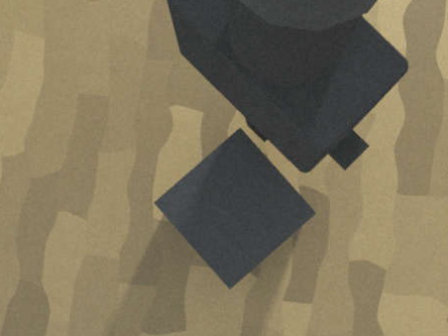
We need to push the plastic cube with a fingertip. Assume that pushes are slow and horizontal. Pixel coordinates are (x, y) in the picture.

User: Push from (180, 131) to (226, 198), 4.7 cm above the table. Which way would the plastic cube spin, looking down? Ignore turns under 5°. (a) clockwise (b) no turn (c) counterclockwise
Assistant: b

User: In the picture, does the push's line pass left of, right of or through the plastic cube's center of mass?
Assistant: Through it

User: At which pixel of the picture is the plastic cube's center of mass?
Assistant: (234, 211)
